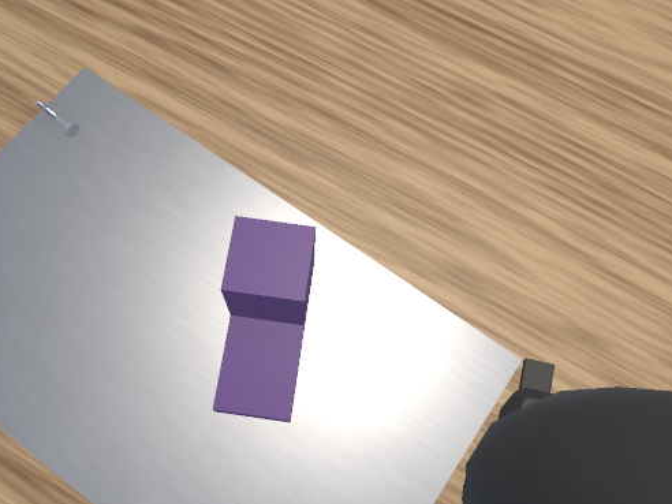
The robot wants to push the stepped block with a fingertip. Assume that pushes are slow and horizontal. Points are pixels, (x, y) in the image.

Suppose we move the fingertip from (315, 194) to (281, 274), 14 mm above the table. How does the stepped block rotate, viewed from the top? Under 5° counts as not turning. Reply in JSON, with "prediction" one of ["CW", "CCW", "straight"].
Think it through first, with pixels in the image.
In the image, it goes mostly down.
The center of mass is at (269, 293). Projected to the push's height, it's at (270, 299).
The push's line passes through the center of mass.
Pushing down, through the center of mass, slides it with almost no turn.
Answer: {"prediction": "straight"}
